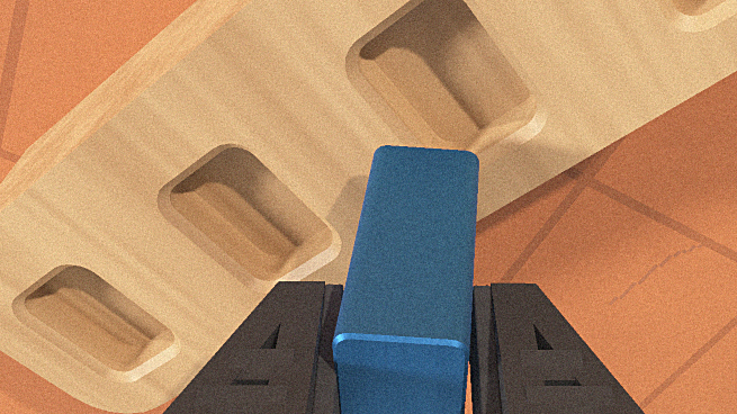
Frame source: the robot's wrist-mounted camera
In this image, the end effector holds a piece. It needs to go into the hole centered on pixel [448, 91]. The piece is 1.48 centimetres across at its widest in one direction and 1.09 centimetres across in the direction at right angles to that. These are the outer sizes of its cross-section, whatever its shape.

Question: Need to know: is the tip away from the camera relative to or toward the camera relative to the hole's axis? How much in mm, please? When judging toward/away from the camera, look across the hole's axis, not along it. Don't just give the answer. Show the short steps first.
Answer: Tip at (425, 205), hole at (448, 91)
Gap along the axis ≈ 4.1 mm
Pushed straight in, it lands at (427, 183)
Its miss has a component of 93.5 px away from the camera
Scale that way ≈ 8.26 px/mm
Offset = 93.5 / 8.26 = 11.3 mm
=> 11.3 mm away
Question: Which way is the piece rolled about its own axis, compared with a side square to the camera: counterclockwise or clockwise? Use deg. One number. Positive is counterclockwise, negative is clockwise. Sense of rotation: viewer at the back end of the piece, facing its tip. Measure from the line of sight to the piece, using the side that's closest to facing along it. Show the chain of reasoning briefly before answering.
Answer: Across its tip, its midline runs from (375, 201) to (475, 208)
Square to the camera, that would run from (375, 198) to (475, 211)
So it's rolled about 5° counterclockwise
=> +5
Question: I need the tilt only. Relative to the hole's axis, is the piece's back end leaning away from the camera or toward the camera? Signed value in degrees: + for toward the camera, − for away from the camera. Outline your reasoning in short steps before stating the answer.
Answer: Tip at (425, 205)
20 mm back along its center line: (408, 338)
If it were straight, that would be at (414, 334)
The difference has a component of 4.0 px away from the camera
At about 7.93 px/mm, that's 4.0 / 7.93 = 0.5 mm
Its back end leans asin(0.5 / 20) = 1° that way, so its tip points toward the camera
=> -1
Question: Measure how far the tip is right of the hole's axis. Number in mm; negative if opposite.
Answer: -1.5
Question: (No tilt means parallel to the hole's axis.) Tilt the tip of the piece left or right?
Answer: Left
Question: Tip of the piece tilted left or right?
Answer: Right
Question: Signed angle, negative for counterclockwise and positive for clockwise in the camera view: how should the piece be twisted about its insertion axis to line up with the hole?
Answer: -39°
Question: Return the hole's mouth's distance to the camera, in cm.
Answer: 8.6 cm
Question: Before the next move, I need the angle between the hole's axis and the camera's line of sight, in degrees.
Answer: 28
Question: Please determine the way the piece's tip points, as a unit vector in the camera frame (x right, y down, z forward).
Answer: [0.05, -0.70, 0.71]
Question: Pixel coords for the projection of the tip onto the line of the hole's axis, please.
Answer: (447, 111)
